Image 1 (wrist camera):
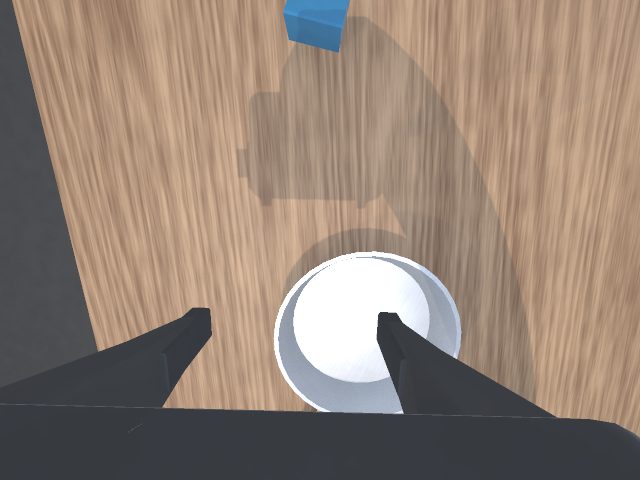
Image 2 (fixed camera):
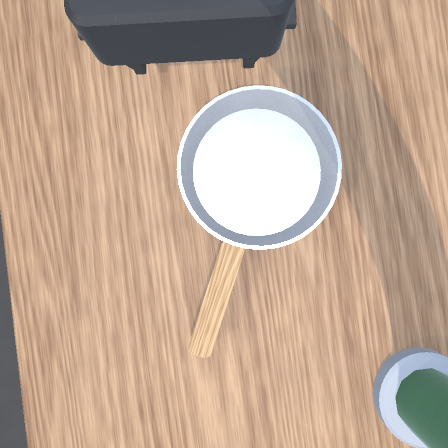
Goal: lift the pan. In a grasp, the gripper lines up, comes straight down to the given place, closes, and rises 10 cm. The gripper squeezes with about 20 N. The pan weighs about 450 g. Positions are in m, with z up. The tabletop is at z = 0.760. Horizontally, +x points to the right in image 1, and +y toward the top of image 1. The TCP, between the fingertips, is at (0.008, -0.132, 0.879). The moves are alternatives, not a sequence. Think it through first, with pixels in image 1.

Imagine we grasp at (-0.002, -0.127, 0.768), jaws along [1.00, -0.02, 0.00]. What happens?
Open fingertips: (255, 249) and (336, 251)
Their height above the table: 0.008 m
Way in: a finger hits the pan at (348, 254).
Answer: A finger hits the pan on the way in.

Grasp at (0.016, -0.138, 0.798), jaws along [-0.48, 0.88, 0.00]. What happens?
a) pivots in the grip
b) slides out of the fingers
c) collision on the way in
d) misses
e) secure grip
Open fingertips: (294, 234) and (338, 312)
Their height above the table: 0.038 m
Way in: clear.
Between the pads: nothing. They close 0.005 m short of it.
Answer: d

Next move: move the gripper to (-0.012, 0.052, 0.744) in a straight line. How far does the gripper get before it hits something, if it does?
Path of the gripper's tip: (294, 324) to (283, 30)
Height above the table: 0.119 m to -0.016 m
After 0.189 m, a finger hits the wedge at (341, 28).
Answer: About 0.189 m
